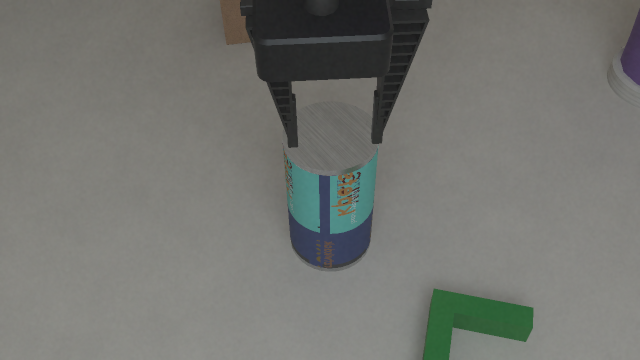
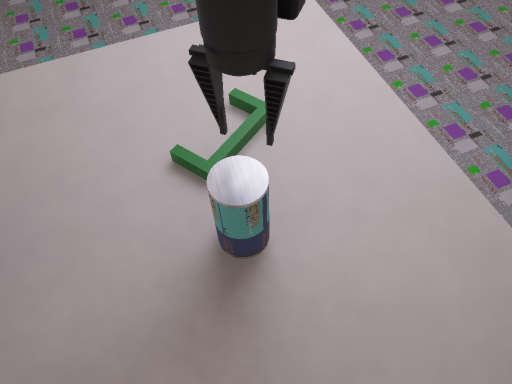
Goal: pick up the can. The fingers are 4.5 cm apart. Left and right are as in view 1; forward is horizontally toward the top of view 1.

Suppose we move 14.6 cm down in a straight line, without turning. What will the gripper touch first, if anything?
The can
